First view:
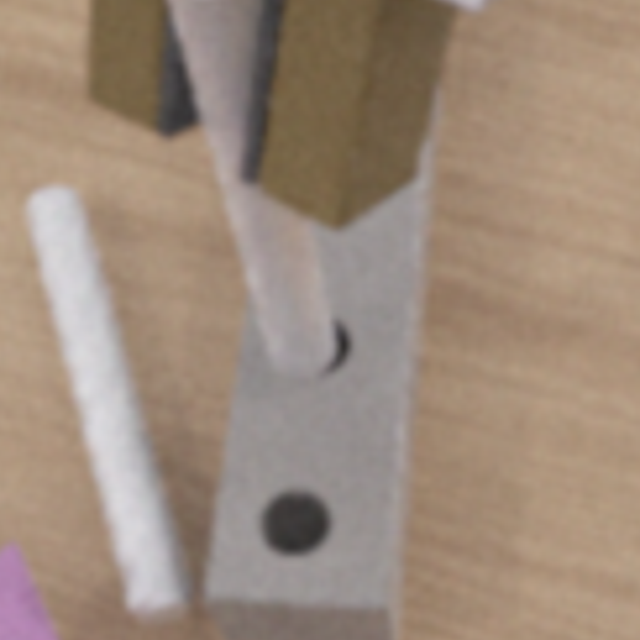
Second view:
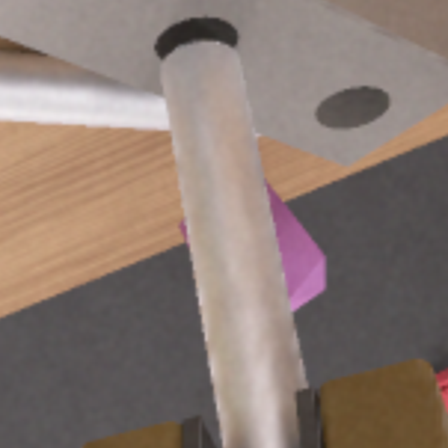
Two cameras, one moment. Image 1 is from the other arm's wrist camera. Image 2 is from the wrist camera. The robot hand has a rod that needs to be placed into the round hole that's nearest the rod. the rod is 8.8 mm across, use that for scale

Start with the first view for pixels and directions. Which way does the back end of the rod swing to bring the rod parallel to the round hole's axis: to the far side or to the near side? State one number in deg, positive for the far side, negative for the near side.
0
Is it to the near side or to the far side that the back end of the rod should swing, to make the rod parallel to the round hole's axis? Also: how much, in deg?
0°
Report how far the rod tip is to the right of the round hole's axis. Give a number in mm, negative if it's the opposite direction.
-2.0
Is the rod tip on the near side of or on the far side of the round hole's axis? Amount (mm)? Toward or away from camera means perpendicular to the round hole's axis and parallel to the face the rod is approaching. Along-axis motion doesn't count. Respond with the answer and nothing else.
1.1 mm to the near side
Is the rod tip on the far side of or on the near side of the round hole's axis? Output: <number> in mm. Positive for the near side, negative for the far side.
1.1
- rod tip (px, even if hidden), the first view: (303, 354)
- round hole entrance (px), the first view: (316, 345)
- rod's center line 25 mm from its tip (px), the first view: (278, 249)
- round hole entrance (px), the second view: (196, 42)
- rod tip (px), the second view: (198, 55)
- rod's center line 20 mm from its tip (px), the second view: (227, 213)
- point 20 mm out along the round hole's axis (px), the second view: (226, 201)
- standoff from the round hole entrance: 0.2 mm
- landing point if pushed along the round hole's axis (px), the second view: (197, 54)
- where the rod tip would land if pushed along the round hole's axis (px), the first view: (304, 355)
